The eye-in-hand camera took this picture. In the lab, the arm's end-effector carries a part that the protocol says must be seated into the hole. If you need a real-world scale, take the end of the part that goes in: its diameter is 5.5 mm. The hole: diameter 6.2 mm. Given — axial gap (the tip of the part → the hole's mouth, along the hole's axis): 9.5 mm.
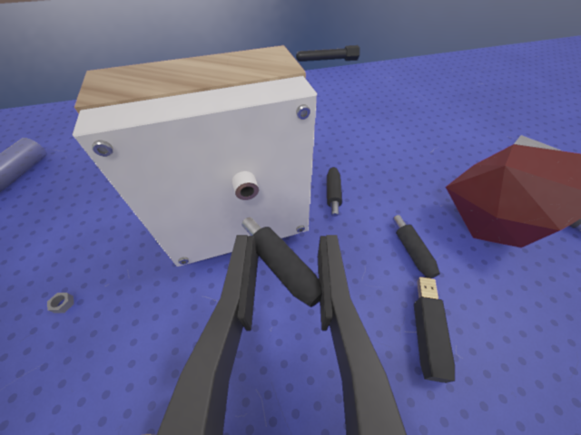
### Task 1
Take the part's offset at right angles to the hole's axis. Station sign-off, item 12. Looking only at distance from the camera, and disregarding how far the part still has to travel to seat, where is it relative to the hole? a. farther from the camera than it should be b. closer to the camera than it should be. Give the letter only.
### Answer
a

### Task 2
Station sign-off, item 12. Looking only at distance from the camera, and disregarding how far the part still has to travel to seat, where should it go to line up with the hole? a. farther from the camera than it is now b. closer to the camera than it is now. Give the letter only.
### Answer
b

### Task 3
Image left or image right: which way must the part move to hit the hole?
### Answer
Image right

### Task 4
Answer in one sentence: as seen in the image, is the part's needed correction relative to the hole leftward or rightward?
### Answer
Its needed correction is rightward.

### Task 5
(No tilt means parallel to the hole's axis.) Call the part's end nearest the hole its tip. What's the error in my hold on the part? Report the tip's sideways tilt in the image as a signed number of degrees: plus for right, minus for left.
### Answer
-20.9°

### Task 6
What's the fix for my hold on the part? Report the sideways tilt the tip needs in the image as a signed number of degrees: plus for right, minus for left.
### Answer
20.9°

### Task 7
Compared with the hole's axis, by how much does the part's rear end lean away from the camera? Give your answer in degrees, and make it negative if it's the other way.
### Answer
-0.3
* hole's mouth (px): (247, 191)
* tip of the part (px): (246, 221)
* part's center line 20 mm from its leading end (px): (274, 251)
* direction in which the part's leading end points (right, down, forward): [-0.63, -0.61, 0.48]
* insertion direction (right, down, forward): [-0.32, -0.76, 0.57]
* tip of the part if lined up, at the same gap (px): (252, 207)
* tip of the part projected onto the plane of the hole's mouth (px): (241, 205)
